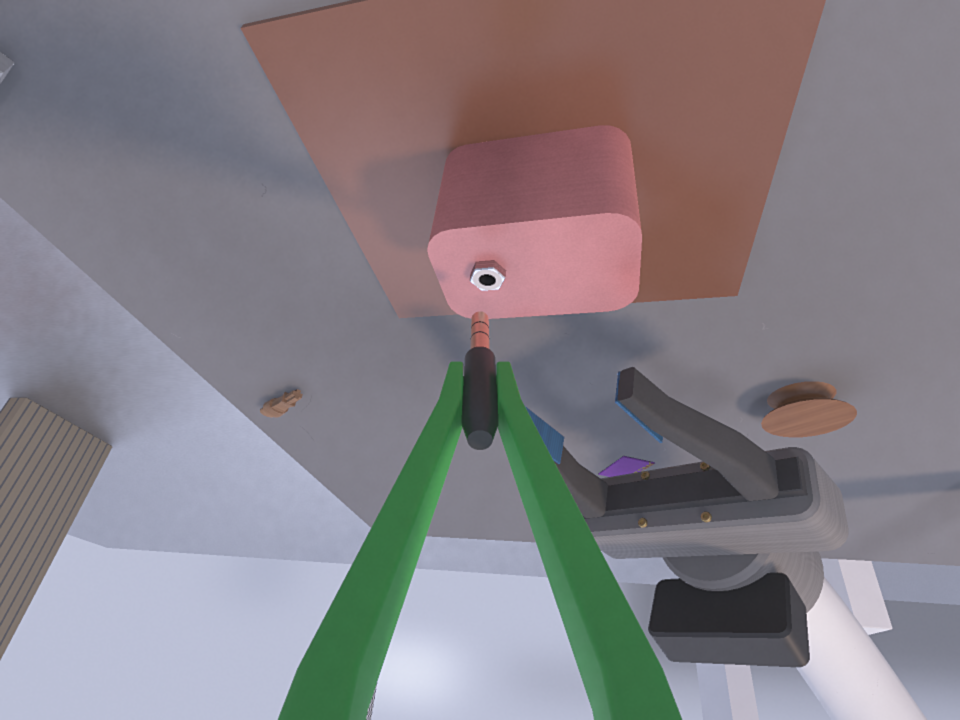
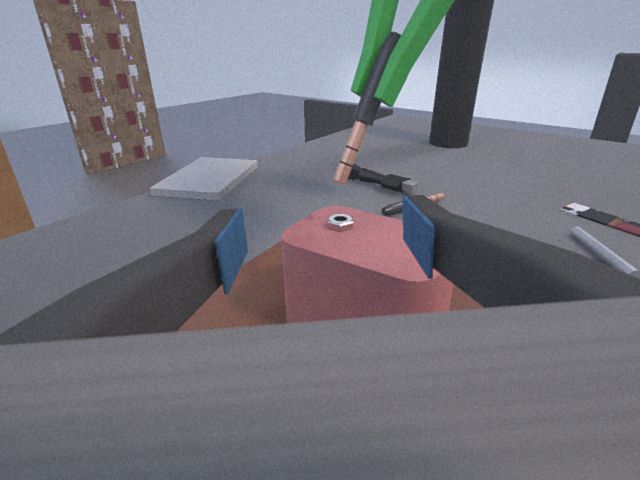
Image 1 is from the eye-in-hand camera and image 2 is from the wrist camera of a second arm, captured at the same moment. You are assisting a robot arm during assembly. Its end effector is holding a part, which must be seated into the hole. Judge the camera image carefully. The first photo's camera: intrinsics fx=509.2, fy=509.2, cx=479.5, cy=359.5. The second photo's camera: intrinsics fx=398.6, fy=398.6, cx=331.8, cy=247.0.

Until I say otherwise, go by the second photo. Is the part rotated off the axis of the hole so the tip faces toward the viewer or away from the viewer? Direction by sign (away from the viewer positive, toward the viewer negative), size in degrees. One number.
-17

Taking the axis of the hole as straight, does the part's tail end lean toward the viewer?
No

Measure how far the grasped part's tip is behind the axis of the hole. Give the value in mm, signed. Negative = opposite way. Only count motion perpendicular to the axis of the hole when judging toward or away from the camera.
0.5

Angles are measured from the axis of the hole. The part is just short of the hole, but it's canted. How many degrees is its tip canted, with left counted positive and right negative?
+21°
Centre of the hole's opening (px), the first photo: (487, 280)
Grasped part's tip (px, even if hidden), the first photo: (480, 318)
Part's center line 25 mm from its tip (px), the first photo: (480, 351)
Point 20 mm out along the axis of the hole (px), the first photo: (482, 320)
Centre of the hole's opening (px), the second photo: (340, 218)
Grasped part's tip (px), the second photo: (338, 182)
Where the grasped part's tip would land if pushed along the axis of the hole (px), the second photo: (338, 218)
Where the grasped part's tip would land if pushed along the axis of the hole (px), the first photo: (484, 280)
